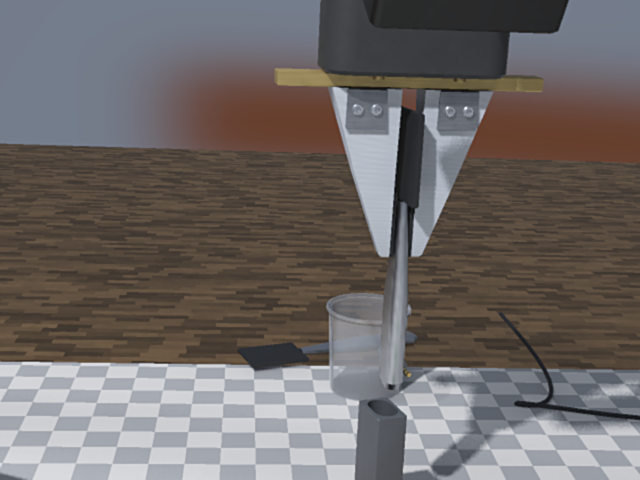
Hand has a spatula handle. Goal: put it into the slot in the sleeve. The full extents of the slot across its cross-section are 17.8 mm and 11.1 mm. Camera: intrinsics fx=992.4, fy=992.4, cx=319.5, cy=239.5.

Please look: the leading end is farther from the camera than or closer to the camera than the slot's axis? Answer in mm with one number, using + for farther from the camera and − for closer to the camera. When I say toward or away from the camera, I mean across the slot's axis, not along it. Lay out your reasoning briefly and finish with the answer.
Leading end at [390, 385], slot at [382, 407]
Gap along the axis ≈ 9.6 mm
Pushed straight in, it lands at [388, 405]
Its miss has a component of 3.2 px farther from the camera
Scale that way ≈ 0.92 px/mm
Offset = 3.2 / 0.92 = 3.5 mm
Final answer: 3.5
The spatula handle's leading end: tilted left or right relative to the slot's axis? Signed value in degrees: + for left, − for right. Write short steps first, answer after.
Leading end at [390, 385]
50 mm back along its center line: [396, 282]
If it were straight, that would be at [396, 282]
The difference has a component of 0.0 px right
At about 2.25 px/mm, that's 0.0 / 2.25 = 0.0 mm
Its upper end leans asin(0.0 / 50) = 0° that way
Final answer: 0
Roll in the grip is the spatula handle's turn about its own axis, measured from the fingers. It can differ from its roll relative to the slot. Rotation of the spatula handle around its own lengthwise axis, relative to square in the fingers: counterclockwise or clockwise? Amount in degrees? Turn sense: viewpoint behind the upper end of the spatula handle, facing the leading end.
Counterclockwise, 8 degrees
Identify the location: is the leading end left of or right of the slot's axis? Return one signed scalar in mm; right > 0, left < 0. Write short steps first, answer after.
Leading end at [390, 385], slot at [382, 407]
Gap along the axis ≈ 9.6 mm
Pushed straight in, it lands at [388, 405]
Its miss has a component of 5.8 px right
Scale that way ≈ 2.18 px/mm
Offset = 5.8 / 2.18 = 2.7 mm
Final answer: 2.7
